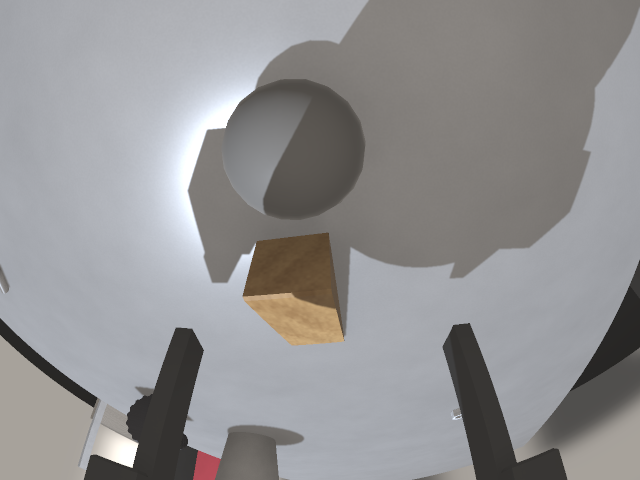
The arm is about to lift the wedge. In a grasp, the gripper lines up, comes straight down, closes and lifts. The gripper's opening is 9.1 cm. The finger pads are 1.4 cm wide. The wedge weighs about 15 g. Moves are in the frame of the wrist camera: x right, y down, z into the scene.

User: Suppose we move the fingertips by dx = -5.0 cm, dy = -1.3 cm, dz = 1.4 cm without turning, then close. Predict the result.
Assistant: A finger hits the wedge on the way in.

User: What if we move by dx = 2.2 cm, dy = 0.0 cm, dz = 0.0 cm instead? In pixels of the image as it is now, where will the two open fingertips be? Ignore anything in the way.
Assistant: [256, 343] and [496, 330]

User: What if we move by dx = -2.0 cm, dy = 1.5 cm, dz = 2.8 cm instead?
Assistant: [186, 347] and [379, 351]

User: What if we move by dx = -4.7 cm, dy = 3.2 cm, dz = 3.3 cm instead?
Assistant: [149, 366] and [318, 380]

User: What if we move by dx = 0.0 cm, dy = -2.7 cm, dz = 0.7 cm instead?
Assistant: [202, 264] and [443, 261]
